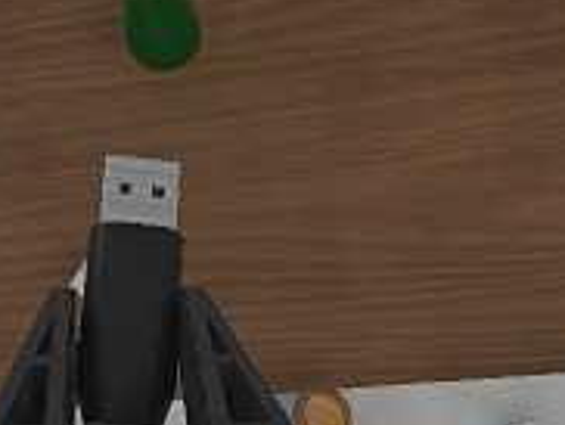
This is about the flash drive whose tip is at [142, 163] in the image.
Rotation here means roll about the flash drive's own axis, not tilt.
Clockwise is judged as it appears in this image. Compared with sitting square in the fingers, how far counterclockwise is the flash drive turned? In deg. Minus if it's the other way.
-4.6

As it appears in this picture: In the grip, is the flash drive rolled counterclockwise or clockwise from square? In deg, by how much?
Clockwise, 4.6°
